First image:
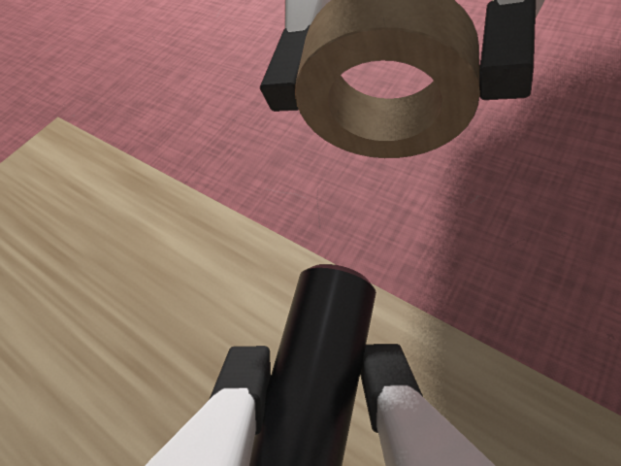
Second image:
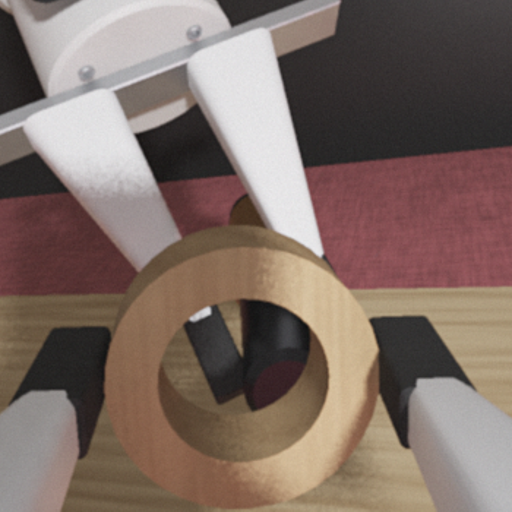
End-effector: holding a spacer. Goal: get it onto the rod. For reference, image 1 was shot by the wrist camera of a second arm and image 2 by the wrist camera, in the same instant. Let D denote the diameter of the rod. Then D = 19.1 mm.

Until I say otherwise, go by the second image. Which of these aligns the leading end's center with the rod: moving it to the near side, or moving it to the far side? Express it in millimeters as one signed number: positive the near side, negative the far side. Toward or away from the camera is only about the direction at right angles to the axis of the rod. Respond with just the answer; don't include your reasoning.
-27.8

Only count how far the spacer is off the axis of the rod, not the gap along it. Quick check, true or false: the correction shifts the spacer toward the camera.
False

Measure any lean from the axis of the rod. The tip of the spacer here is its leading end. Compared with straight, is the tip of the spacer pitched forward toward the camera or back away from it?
The tip is pitched back away from the camera.

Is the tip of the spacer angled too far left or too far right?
Too far left

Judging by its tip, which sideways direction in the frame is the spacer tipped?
Left
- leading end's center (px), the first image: [383, 105]
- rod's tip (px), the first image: [339, 278]
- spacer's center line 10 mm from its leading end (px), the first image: [387, 71]
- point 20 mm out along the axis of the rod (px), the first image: [355, 210]
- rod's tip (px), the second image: [288, 393]
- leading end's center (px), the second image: [235, 343]
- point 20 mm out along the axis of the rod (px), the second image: [298, 451]
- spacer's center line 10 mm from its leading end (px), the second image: [241, 370]
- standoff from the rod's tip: 30.0 mm
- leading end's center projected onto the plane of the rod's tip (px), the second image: [233, 275]
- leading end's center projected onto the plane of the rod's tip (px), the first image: [355, 221]

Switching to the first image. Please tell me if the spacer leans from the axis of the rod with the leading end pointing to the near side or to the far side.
far side
